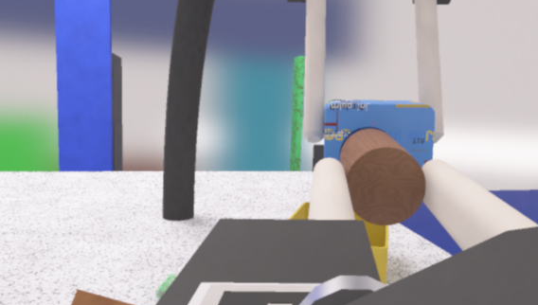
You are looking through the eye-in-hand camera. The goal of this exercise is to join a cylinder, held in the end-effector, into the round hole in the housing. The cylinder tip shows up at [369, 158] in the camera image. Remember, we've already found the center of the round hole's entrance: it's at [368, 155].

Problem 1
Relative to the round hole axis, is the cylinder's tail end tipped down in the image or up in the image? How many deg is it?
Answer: 0°

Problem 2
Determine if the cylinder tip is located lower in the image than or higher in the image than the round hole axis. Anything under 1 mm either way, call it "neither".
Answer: neither
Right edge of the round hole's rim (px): [396, 155]
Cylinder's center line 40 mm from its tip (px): [383, 182]
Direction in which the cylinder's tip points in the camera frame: [0.00, -0.18, 0.98]
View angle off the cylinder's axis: 12°

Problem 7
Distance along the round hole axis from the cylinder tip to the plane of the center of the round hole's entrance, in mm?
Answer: Unclear when looking along the axis: roughly 4 to 24 mm. A side view would settle it.
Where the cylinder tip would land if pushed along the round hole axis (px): [367, 153]
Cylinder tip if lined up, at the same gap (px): [370, 160]
